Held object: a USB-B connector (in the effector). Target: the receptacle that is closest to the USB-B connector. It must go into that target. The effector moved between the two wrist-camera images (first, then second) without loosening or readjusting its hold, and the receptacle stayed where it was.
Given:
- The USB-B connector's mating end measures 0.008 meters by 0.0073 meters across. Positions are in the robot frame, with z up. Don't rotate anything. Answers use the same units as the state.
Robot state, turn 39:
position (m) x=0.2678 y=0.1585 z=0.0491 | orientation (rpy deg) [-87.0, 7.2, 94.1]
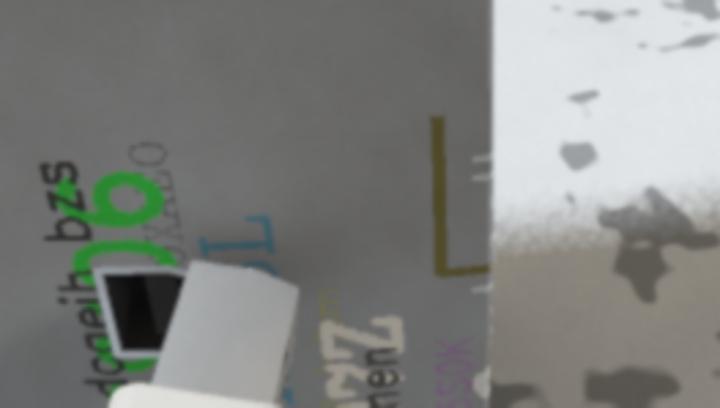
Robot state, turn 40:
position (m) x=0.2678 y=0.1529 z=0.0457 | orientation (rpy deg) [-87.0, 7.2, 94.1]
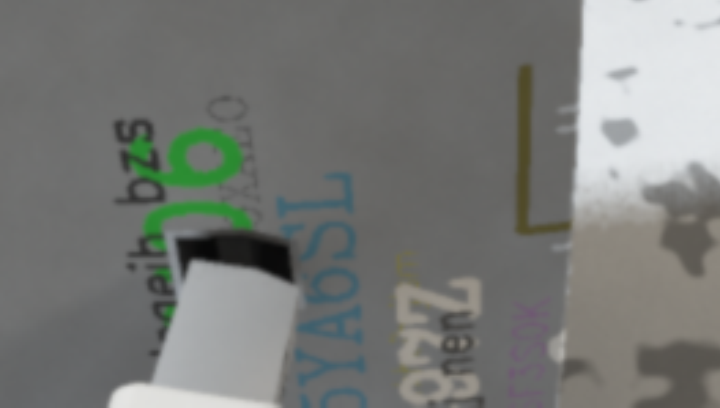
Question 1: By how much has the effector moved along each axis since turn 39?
x=0.0000 y=-0.0056 z=-0.0034

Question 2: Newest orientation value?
[-87.0, 7.2, 94.1]
